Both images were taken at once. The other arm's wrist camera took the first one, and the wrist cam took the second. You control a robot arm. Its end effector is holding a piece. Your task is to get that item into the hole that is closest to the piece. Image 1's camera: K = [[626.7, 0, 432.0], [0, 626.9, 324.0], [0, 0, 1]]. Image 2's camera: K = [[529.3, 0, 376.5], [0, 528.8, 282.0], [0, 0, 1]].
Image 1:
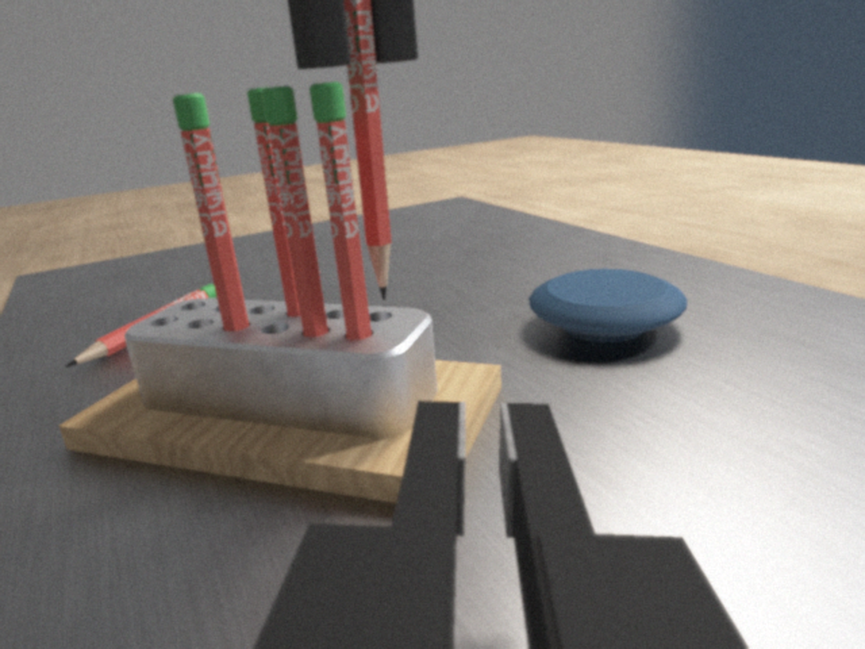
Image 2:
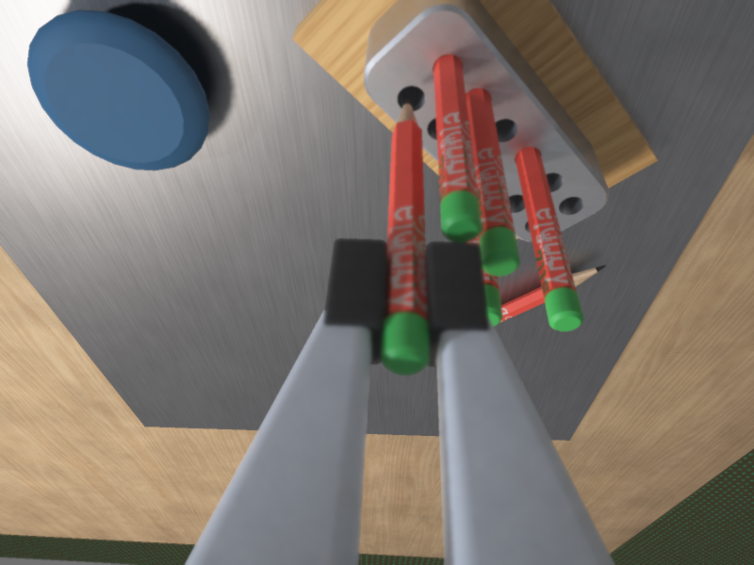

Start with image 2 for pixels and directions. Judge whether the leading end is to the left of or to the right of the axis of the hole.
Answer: left
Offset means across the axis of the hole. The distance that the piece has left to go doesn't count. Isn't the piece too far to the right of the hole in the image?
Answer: No
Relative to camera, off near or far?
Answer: Near
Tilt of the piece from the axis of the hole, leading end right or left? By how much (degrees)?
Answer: 0°
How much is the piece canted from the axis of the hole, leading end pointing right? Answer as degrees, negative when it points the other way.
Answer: 0
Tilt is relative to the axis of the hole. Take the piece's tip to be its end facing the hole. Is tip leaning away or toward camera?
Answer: away
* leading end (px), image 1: (384, 299)
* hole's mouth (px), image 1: (378, 316)
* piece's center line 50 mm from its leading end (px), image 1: (368, 135)
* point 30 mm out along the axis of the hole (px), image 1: (367, 225)
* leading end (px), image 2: (407, 100)
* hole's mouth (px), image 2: (411, 99)
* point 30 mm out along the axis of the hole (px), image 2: (411, 155)
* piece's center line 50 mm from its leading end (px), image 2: (406, 201)
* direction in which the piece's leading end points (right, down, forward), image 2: [0.04, -0.73, 0.68]
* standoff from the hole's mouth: 6 mm
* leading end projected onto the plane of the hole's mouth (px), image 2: (407, 89)
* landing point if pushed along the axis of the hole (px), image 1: (386, 318)
